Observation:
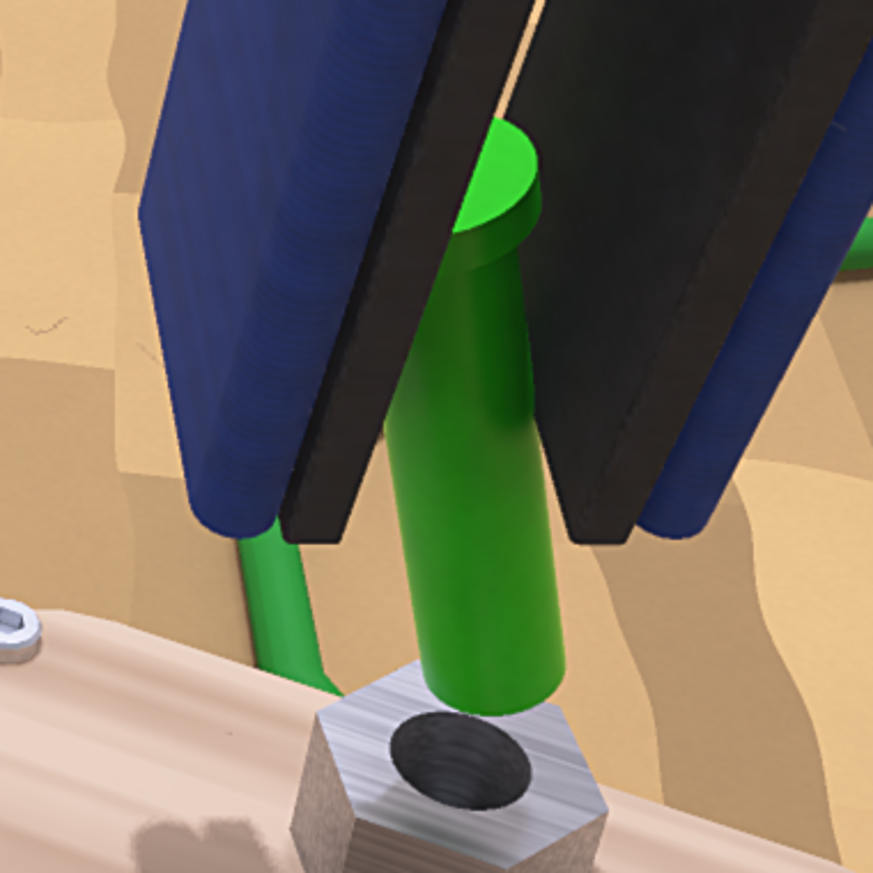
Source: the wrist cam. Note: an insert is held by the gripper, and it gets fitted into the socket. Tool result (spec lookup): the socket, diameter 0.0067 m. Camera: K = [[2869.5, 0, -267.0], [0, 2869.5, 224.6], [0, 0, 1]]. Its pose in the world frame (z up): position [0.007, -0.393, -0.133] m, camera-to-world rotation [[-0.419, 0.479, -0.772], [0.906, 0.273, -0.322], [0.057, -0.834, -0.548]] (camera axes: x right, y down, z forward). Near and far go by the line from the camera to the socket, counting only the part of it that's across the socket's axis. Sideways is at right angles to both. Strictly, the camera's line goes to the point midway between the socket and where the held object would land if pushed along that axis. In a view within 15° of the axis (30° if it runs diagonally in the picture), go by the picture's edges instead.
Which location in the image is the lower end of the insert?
(493, 664)
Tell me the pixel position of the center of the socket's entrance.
(460, 760)
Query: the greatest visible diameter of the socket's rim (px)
146 px
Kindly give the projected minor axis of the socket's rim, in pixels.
93 px
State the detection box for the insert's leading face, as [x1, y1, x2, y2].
[422, 615, 565, 716]
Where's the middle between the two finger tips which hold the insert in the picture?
(408, 367)
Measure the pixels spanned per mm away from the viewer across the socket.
14.0
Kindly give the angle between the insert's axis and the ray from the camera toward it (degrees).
44°
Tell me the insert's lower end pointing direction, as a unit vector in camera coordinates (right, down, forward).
[0.25, 0.79, 0.56]
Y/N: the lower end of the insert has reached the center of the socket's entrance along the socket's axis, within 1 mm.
no
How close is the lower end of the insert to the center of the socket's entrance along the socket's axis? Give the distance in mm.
6.6 mm
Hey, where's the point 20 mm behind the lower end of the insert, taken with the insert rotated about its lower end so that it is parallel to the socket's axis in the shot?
(589, 306)
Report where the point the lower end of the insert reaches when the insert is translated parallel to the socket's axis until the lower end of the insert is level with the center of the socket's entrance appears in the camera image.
(465, 770)
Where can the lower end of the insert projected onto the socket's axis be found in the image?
(488, 654)
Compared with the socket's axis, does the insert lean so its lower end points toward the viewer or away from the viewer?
away
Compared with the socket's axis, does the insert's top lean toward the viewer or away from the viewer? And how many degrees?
toward, 9°
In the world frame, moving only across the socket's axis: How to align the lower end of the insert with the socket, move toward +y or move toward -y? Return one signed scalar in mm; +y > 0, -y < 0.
-0.4
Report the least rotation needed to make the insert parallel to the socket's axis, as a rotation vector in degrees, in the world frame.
[-15, -9, 0]
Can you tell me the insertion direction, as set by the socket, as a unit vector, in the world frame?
[0.00, 0.00, -1.00]
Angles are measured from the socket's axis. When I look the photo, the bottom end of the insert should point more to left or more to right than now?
left
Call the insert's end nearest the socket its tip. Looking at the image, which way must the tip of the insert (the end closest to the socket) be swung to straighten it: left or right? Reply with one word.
left
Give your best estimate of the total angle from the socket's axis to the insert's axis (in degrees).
18°
